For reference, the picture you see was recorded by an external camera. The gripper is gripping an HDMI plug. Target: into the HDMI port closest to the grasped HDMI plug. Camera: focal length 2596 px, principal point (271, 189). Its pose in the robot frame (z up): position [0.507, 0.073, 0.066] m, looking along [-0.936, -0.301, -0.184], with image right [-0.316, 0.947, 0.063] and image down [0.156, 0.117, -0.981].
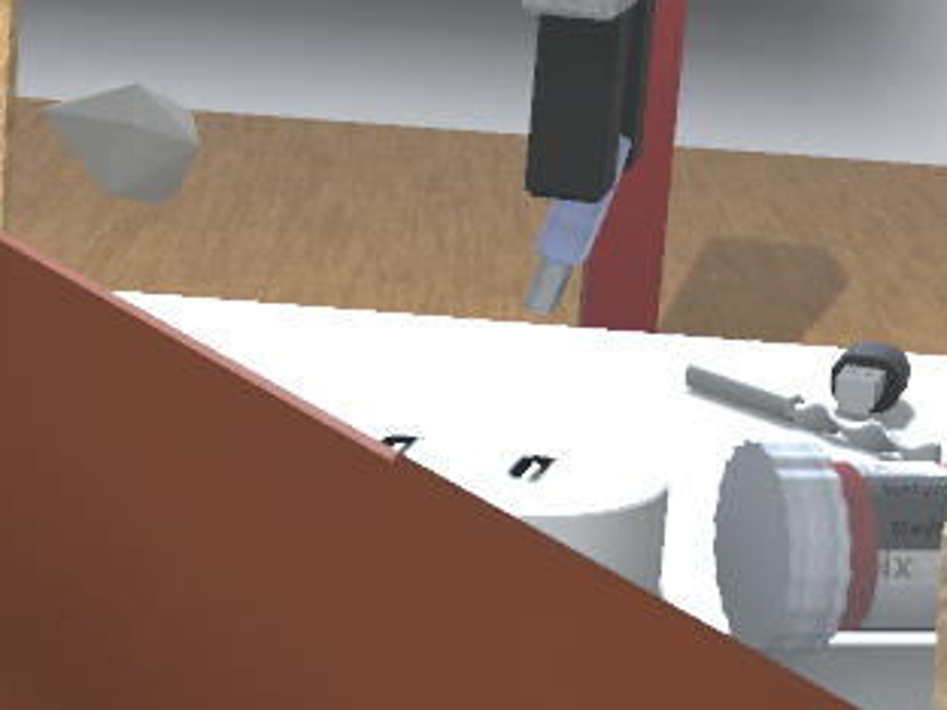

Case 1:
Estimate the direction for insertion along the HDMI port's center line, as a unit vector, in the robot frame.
[0.00, 0.00, -1.00]
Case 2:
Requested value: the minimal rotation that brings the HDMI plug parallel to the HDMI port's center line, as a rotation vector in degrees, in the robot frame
[16, 5, 0]
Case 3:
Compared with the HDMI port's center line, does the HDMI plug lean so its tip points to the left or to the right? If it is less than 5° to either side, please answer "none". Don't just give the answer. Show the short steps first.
Tip at (539, 306)
10 mm back along its center line: (562, 249)
If it were straight, that would be at (544, 245)
The difference has a component of 18.4 px to the right
At about 6.31 px/mm, that's 18.4 / 6.31 = 2.9 mm
Its tail end leans asin(2.9 / 10) = 17° that way, so its tip points to the left
=> left
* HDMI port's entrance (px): (530, 467)
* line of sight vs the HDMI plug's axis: 80°
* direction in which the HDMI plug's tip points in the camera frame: [-0.35, 0.92, 0.18]
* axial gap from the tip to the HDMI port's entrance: 27.3 mm
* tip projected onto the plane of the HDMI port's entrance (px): (525, 470)
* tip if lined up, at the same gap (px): (544, 304)
